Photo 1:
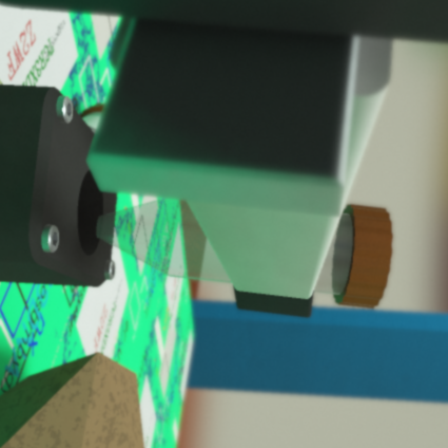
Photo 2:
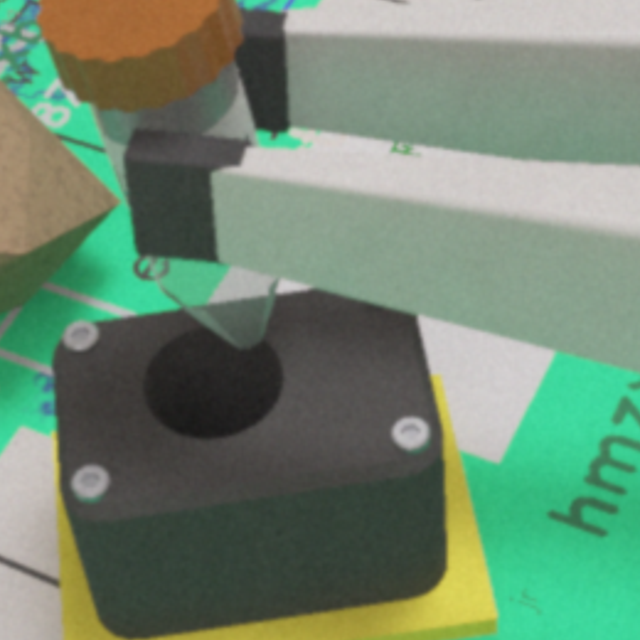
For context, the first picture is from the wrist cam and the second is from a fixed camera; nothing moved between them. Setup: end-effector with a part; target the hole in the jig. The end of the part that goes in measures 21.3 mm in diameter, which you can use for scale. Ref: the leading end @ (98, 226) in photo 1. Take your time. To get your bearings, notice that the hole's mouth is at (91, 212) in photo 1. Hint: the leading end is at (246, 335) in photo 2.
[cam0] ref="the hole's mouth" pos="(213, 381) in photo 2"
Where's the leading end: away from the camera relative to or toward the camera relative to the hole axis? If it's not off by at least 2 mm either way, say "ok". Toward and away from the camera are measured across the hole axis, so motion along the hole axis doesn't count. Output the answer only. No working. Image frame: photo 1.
toward

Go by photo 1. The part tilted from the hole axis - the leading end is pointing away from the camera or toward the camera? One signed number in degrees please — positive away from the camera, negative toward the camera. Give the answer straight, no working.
-5.9

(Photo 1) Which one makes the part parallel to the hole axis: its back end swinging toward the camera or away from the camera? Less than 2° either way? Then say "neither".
toward

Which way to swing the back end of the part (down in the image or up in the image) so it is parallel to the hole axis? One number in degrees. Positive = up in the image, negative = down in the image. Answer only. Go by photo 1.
3.6

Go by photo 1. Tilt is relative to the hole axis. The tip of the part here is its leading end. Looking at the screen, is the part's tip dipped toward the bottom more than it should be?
No
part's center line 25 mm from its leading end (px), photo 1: (197, 237)
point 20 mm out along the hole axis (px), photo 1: (166, 216)
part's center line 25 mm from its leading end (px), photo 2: (211, 231)
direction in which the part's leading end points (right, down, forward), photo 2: [0.21, 0.68, 0.71]
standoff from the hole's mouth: 4.3 mm
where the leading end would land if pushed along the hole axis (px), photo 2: (249, 351)
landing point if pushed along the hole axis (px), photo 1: (82, 225)

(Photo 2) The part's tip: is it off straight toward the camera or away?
Toward, by 2.5°.

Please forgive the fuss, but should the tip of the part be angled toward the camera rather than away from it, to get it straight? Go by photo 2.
No
